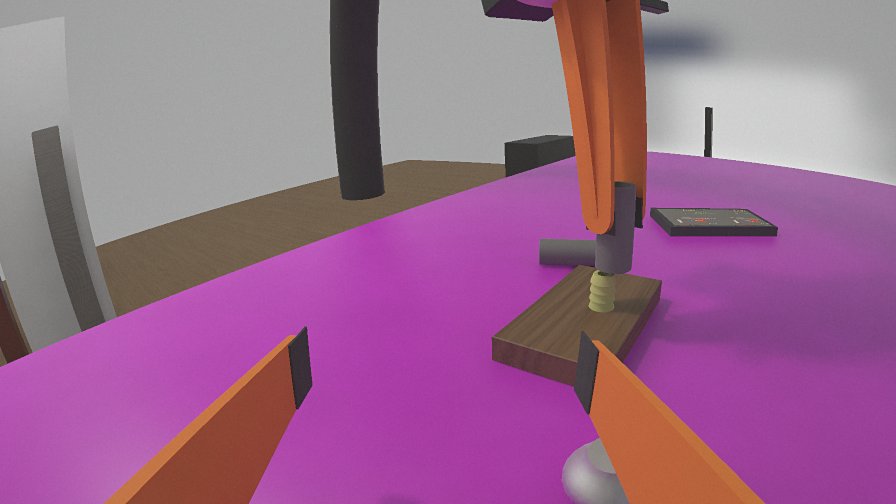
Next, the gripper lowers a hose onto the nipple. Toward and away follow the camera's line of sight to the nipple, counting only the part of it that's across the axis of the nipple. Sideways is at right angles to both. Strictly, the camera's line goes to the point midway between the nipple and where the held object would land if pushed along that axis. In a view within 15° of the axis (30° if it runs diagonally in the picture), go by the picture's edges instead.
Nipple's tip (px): [604, 273]
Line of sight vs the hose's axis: 68°
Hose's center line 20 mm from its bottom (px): [615, 228]
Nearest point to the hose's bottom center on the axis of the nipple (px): [604, 267]
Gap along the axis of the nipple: 3.3 mm
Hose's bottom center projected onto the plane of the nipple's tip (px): [612, 273]
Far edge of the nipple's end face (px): [604, 269]

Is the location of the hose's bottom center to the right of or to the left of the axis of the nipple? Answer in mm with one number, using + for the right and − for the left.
4.5

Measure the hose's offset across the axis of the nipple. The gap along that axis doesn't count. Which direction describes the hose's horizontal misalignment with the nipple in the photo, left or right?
Right
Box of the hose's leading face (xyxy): [595, 260, 631, 274]
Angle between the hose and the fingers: 5°
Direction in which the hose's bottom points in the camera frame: [0.07, 0.94, 0.33]
